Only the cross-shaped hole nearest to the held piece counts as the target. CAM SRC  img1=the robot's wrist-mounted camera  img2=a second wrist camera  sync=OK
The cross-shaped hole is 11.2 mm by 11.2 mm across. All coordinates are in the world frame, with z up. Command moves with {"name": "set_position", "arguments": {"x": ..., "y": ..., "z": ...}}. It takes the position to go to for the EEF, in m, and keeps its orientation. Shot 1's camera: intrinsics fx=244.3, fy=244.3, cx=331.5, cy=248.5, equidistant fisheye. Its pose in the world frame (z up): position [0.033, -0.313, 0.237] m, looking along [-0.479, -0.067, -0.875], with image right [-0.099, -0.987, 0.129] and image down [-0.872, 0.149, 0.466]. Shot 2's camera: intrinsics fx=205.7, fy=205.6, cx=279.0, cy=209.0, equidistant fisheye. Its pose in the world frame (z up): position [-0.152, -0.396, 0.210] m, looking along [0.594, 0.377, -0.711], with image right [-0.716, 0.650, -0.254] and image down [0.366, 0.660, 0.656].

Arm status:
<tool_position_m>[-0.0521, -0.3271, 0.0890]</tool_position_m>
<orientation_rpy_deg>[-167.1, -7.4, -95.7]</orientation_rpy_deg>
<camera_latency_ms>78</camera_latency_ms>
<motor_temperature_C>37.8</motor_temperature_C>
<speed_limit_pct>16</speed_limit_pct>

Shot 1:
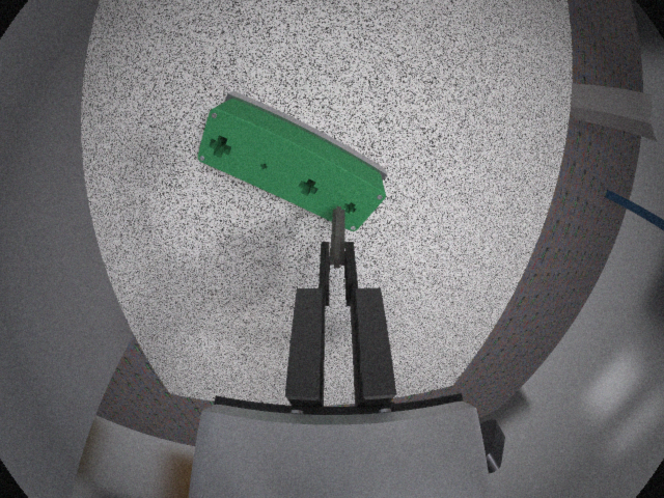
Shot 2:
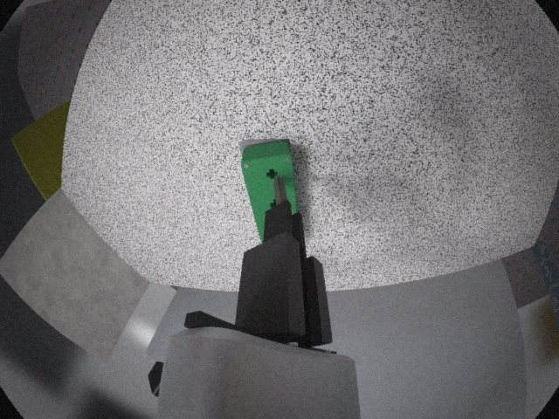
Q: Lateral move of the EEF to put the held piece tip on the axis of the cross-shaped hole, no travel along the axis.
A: {"name": "set_position", "arguments": {"x": -0.0523, "y": -0.3359, "z": 0.0908}}

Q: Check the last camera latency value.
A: 78 ms
